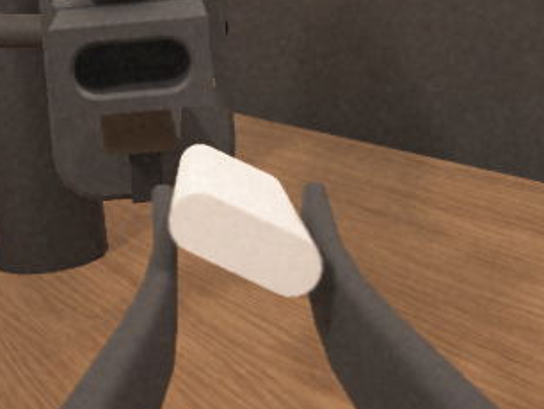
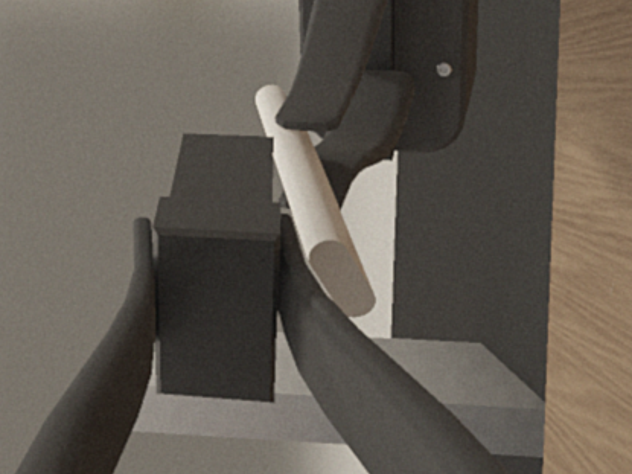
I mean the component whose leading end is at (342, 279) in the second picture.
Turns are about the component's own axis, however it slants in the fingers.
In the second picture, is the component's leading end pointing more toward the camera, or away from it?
toward
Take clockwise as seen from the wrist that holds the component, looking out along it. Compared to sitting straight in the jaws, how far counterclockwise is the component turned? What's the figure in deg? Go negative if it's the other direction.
-26
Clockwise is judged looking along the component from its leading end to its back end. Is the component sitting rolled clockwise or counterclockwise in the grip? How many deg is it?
26° counterclockwise
